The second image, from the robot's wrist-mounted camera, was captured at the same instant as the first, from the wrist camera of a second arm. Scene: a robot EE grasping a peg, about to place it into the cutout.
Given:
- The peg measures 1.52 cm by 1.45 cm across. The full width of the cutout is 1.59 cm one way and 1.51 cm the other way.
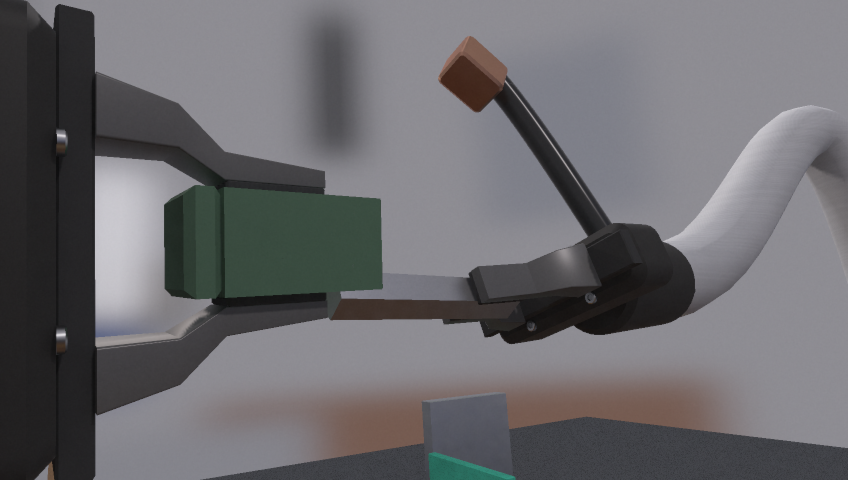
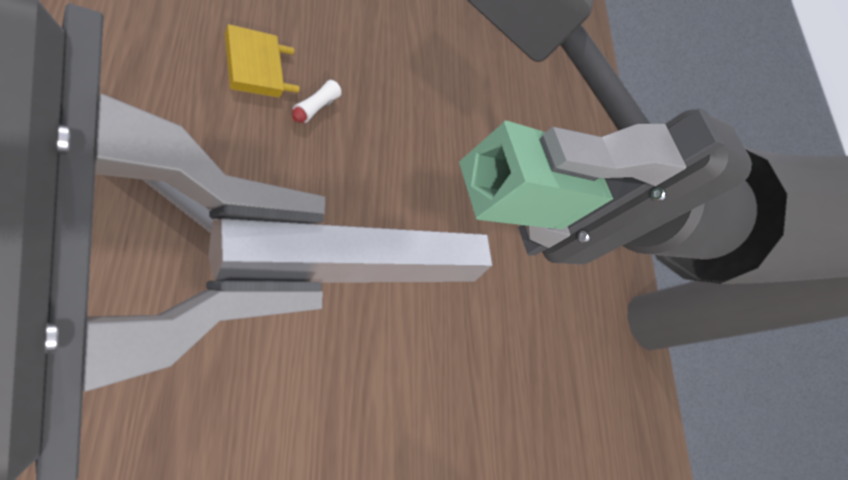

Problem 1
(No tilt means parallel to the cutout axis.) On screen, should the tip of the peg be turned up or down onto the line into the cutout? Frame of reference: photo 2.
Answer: down
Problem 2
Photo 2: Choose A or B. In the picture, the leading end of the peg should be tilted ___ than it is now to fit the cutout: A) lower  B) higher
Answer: A
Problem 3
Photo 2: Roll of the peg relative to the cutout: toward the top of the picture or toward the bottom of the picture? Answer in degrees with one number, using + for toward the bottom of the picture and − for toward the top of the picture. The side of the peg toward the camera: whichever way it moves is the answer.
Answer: 10
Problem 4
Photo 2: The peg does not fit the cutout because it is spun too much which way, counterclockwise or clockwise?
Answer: clockwise
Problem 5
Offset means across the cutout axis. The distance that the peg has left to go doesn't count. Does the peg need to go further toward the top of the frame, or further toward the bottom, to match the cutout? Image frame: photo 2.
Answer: Further toward the top
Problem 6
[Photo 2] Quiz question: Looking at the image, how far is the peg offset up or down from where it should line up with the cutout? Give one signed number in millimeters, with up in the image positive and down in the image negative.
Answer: -27 mm
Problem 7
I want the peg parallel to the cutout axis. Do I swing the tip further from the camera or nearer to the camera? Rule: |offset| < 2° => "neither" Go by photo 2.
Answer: further
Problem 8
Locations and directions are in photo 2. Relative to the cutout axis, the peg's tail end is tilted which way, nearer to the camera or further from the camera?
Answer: further
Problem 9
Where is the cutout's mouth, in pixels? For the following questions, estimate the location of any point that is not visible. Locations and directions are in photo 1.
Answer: (360, 245)
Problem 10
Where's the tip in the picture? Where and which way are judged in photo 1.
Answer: (329, 293)
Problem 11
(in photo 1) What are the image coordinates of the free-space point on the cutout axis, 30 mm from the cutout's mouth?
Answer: (445, 246)
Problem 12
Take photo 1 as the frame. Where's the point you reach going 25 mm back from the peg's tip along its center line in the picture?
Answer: (397, 295)
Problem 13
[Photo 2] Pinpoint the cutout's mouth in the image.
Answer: (489, 171)
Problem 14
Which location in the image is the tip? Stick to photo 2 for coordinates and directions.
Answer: (475, 255)
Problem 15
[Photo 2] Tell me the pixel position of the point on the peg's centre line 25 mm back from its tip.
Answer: (407, 253)
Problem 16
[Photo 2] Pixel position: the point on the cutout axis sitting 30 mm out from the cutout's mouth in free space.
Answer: (412, 155)
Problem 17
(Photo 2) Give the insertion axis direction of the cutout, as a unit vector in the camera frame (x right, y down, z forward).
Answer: [0.79, 0.05, 0.61]
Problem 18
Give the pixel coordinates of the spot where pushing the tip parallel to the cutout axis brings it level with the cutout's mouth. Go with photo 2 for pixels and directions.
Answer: (481, 256)
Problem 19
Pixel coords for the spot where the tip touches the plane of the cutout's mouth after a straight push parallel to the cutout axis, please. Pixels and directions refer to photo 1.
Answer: (322, 294)
